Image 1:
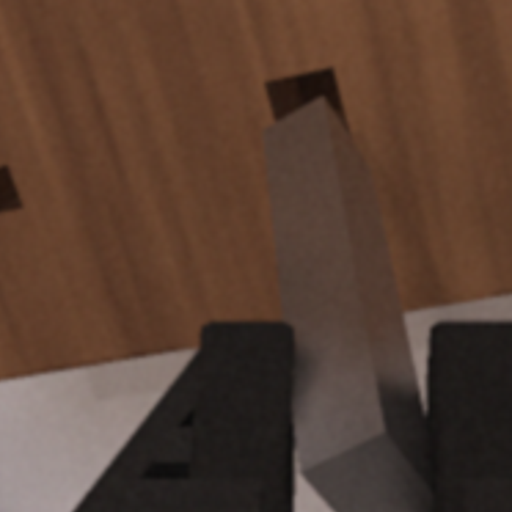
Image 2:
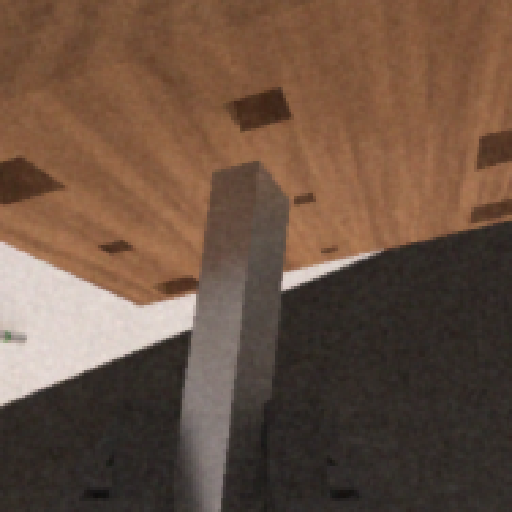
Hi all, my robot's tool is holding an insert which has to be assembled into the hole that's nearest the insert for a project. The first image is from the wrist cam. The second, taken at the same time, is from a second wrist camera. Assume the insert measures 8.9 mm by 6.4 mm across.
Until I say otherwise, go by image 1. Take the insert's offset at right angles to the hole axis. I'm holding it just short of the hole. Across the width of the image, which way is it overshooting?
To the right.

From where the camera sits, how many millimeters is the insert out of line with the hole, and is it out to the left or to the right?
2.5 mm, to the right

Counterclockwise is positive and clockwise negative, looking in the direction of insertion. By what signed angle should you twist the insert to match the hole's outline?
-14°

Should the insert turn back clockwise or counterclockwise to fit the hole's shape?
clockwise

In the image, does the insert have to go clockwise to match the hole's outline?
Yes.

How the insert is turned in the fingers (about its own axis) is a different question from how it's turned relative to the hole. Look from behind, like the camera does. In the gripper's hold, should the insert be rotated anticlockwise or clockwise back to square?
It should be rotated clockwise by 29 degrees.

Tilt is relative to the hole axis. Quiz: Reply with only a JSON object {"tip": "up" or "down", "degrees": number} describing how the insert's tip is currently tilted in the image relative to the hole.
{"tip": "up", "degrees": 15}

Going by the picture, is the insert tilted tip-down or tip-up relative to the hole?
tip-up

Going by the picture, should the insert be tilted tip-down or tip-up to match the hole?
tip-down

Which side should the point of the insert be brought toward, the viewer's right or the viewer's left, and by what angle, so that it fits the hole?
The viewer's right, 16°

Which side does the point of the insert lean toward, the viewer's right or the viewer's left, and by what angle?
The viewer's left, 16°

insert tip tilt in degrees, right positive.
-16
